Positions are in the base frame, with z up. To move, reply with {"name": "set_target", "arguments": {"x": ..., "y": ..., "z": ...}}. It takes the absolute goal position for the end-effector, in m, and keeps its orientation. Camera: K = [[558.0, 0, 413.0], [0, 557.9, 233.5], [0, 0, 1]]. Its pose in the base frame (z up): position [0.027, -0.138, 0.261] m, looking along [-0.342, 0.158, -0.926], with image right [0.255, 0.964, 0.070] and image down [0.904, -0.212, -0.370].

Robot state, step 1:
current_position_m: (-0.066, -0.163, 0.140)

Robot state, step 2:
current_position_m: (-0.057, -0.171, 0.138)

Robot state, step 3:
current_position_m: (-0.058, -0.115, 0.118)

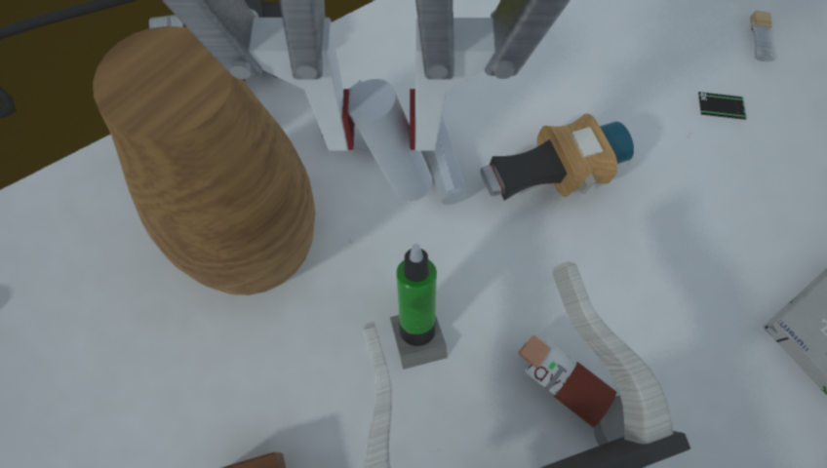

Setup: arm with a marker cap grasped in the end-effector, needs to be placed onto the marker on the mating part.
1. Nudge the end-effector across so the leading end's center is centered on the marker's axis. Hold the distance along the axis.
{"name": "set_target", "arguments": {"x": -0.053, "y": -0.116, "z": 0.120}}
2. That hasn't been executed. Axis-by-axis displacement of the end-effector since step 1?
(0.008, 0.048, -0.022)
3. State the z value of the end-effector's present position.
0.118
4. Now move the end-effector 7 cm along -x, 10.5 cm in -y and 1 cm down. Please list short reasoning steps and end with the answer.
Now at (-0.058, -0.115, 0.118)
Move by (-0.070, -0.105, -0.010)
x: -0.058 - 0.070 = -0.128
y: -0.115 - 0.105 = -0.220
z: 0.118 - 0.010 = 0.108
Final answer: {"name": "set_target", "arguments": {"x": -0.128, "y": -0.220, "z": 0.108}}
